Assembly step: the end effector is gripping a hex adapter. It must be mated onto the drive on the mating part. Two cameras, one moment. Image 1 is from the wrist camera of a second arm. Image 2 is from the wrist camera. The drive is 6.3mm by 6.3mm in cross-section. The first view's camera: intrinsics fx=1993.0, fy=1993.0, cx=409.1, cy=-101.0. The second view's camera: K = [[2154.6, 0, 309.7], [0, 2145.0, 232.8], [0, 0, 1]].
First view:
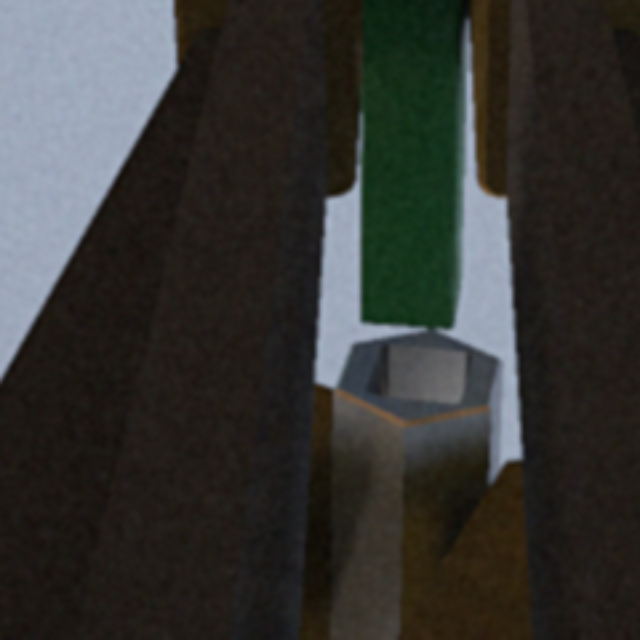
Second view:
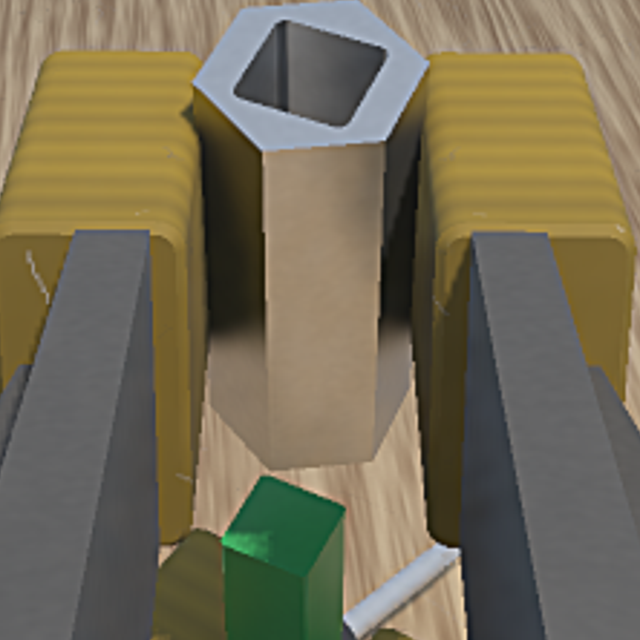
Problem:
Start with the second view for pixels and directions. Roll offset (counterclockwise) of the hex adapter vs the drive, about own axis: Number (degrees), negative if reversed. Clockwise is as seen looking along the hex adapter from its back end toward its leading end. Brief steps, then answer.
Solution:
Across its leading end, its midline runs from (230, 372) to (391, 426)
Matched to the drive, that would run from (232, 368) to (389, 430)
So it's rolled about 3° counterclockwise
=> +3
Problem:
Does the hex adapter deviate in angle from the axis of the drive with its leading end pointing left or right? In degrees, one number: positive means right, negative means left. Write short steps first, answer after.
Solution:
Leading end at (310, 399)
20 mm back along its center line: (311, 187)
If it were straight, that would be at (311, 184)
The difference has a component of 0.4 px left
At about 17.41 px/mm, that's 0.4 / 17.41 = 0.0 mm
Its back end leans asin(0.0 / 20) = 0° that way
=> 0
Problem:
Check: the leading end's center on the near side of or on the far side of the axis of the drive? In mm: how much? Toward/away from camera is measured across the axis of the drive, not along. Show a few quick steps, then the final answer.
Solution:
The second view: leading end at (310, 399), drive at (283, 524)
The first view: leading end at (419, 373), drive at (411, 302)
Let g be the gap along the axis, d the offset away from the second view's camera, and s the offset to the right in the second view
s ≈ 1.8 mm
In the second view it looks 8.0 mm out along the axis: 0.57 g + 0.82 d - 0.01 s = 8.0
In the first view it looks 4.9 mm out along the axis: 0.86 g - 0.43 d - 0.27 s = 4.9
Solving: g = 8.3 mm, d = 4.0 mm
=> 4.0 mm to the far side
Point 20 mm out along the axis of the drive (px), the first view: (407, 549)
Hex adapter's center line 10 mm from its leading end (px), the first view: (416, 492)
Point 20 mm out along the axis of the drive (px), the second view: (281, 329)
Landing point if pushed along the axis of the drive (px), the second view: (310, 475)
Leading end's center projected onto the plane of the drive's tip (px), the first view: (421, 270)
